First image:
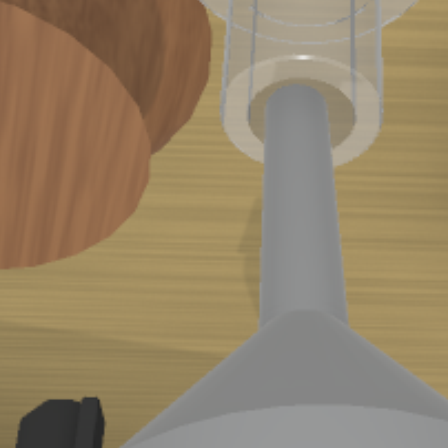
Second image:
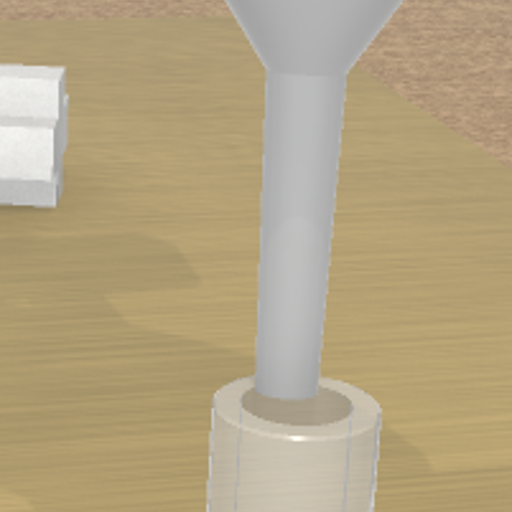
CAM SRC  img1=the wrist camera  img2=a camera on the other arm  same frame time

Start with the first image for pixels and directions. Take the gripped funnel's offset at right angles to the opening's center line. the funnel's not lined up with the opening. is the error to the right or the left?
to the left
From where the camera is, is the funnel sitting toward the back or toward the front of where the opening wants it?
front
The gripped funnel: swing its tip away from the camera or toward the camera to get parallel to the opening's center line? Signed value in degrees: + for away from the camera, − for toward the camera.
-7
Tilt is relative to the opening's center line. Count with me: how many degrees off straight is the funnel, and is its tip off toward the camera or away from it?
7 degrees, away from the camera.
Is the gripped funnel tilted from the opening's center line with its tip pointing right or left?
left
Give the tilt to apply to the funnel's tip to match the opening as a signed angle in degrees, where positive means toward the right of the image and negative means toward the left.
+2°
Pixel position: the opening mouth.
[301, 117]
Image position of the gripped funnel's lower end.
[296, 109]
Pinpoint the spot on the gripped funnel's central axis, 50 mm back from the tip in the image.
[307, 422]
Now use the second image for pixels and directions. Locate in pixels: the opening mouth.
[296, 403]
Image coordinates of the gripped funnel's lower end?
[286, 390]
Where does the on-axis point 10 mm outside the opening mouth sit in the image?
[301, 326]
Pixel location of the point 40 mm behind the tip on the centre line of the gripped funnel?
[306, 63]
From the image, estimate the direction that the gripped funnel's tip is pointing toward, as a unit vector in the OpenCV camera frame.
[-0.04, 0.98, 0.21]
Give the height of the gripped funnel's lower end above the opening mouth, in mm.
1 mm
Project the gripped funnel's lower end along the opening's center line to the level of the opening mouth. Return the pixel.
[285, 396]
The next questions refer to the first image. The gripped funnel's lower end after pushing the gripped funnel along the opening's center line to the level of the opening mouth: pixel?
[296, 104]
